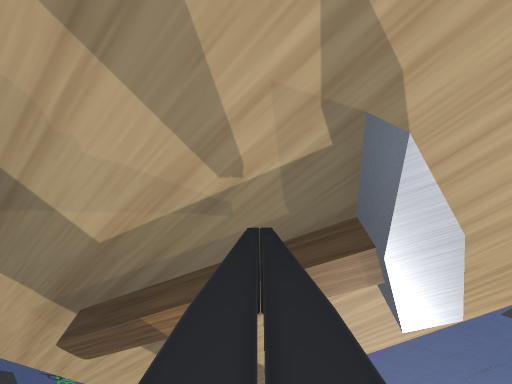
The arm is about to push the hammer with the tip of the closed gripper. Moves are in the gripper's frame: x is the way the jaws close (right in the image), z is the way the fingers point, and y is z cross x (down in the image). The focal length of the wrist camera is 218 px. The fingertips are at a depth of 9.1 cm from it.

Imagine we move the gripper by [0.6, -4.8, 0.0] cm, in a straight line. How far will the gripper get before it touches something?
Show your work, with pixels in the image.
Path of the gripper's tip: [259, 233] to [279, 112]
Height above the table: 1.3 cm to 1.3 cm
Nothing is in the way.
Answer: All the way

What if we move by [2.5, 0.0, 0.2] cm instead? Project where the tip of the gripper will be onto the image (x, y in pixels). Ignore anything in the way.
[319, 229]
